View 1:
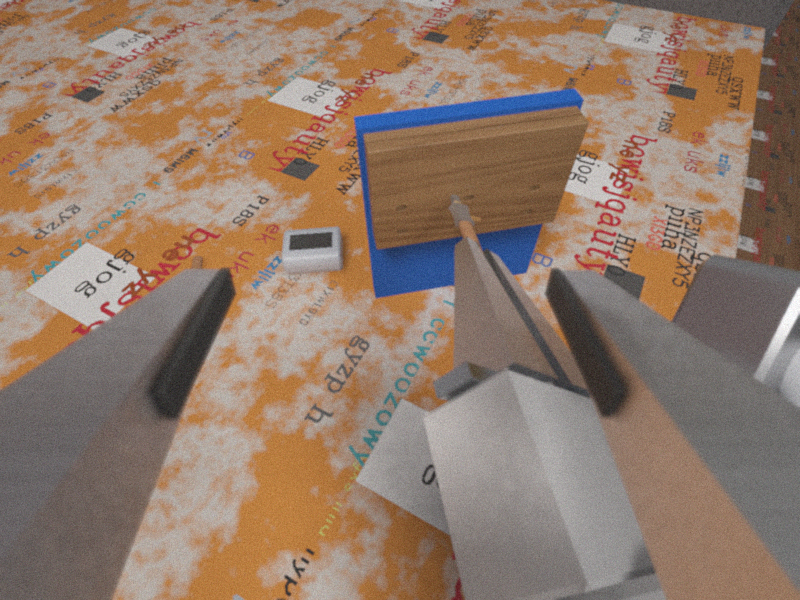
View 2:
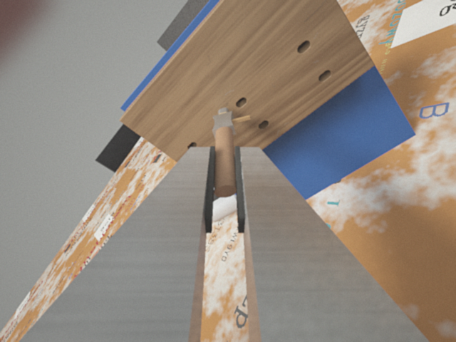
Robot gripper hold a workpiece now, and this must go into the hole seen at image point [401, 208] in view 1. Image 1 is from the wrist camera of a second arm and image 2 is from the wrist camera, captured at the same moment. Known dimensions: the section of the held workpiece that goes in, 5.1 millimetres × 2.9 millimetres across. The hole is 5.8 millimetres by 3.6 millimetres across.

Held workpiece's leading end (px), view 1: (454, 196)
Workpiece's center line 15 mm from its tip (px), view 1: (462, 217)
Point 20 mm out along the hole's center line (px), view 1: (409, 235)
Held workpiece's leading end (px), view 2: (223, 110)
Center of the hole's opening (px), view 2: (192, 146)
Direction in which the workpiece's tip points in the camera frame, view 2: [-0.03, -0.62, 0.78]
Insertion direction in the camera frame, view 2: [-0.02, -0.61, 0.79]
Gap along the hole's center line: 1 mm
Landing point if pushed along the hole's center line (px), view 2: (223, 109)
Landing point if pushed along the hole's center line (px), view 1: (453, 195)

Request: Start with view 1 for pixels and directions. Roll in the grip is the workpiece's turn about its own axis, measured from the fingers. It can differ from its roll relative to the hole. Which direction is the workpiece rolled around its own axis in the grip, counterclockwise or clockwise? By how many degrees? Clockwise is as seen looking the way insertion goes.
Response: 16° counterclockwise

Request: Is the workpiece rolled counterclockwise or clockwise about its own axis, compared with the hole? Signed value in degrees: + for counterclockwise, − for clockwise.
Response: -29

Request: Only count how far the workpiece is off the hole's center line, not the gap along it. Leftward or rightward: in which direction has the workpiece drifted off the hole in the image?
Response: Rightward

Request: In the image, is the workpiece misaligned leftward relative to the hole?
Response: No

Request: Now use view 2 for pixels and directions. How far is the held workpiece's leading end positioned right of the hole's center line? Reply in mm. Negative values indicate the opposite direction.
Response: 14

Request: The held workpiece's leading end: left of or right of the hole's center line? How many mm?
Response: 14 mm right
